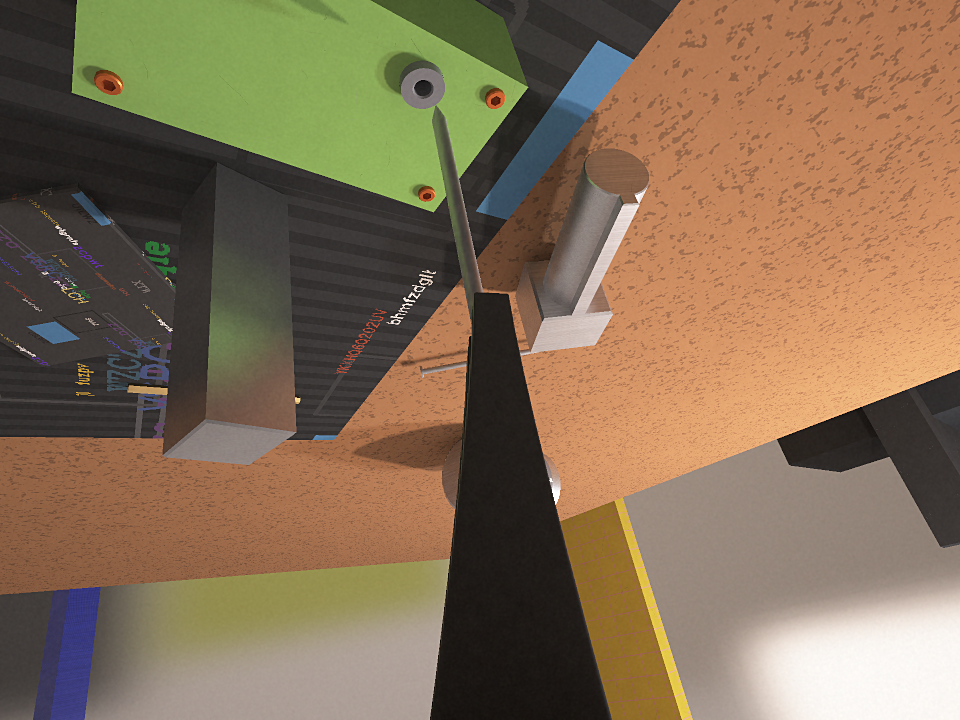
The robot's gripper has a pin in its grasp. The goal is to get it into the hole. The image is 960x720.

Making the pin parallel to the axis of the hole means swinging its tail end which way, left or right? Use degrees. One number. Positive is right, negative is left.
+1
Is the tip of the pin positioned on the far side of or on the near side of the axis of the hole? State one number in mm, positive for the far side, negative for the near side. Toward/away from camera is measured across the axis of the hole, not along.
-2.5
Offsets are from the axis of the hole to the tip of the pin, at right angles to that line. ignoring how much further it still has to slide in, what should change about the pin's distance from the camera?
make it farther
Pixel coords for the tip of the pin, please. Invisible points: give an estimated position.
(436, 106)
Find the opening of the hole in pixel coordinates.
(423, 89)
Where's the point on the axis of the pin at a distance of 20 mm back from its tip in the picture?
(450, 178)
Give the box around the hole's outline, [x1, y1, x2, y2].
[414, 81, 431, 97]
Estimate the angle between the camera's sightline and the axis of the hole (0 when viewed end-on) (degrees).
36°
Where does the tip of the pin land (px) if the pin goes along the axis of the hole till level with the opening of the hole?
(429, 76)
